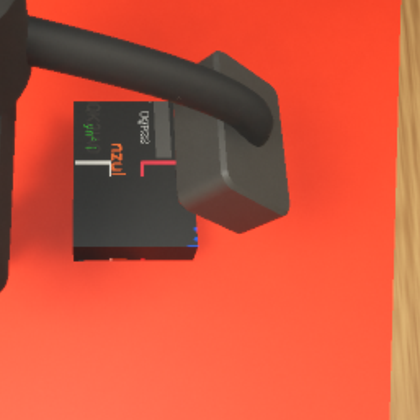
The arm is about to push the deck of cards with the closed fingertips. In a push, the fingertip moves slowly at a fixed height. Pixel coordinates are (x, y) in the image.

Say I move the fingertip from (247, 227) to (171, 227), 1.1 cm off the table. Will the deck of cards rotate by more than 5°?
Yes
